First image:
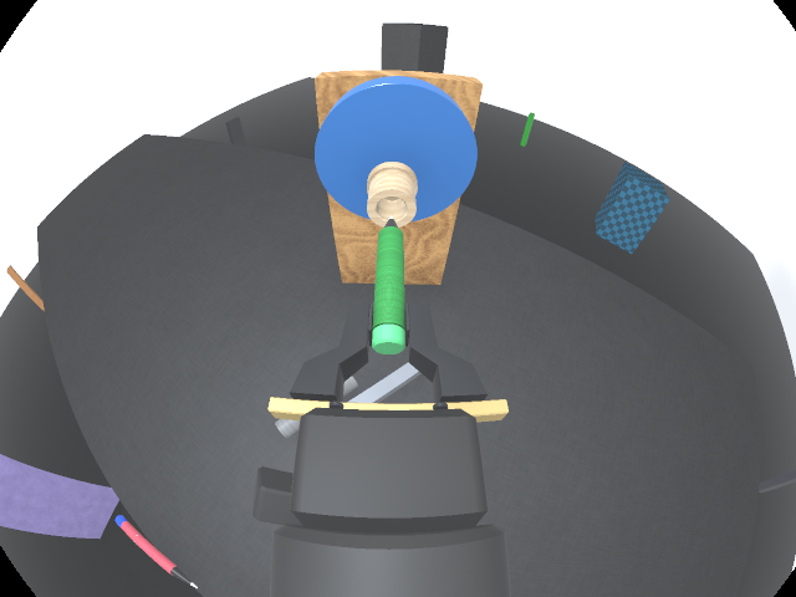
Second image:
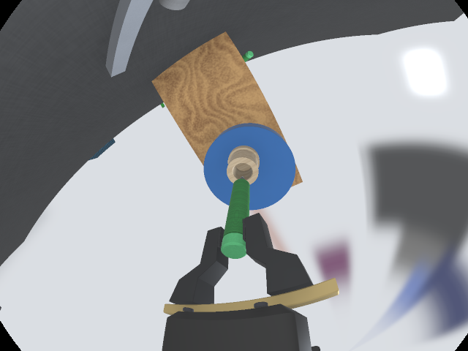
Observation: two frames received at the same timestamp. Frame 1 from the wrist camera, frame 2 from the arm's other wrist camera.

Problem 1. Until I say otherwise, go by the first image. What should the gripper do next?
It's lined up and straight, so guide it straight in.
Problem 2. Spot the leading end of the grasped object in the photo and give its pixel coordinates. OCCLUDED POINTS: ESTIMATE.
(391, 216)
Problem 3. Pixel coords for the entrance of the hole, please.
(391, 209)
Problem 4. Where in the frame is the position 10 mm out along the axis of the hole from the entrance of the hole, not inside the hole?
(391, 219)
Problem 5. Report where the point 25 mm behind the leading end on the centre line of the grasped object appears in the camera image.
(390, 245)
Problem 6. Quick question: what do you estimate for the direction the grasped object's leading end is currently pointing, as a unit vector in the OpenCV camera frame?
[-0.01, -0.82, 0.58]
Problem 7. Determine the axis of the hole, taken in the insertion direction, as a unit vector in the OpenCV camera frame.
[-0.02, -0.82, 0.58]
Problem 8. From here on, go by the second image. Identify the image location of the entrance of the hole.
(242, 172)
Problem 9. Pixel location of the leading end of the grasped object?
(242, 176)
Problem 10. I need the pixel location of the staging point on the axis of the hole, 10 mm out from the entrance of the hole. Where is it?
(241, 176)
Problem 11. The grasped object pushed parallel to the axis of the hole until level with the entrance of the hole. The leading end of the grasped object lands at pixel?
(242, 173)
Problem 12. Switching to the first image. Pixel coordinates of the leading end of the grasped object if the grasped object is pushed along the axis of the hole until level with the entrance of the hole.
(391, 208)
